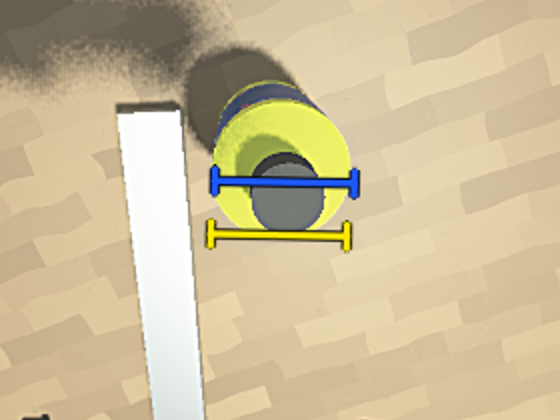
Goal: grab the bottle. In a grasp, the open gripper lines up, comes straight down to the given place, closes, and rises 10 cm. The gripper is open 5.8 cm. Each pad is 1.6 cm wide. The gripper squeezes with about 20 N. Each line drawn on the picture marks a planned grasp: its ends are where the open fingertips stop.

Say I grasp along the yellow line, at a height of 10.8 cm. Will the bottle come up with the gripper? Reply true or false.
false
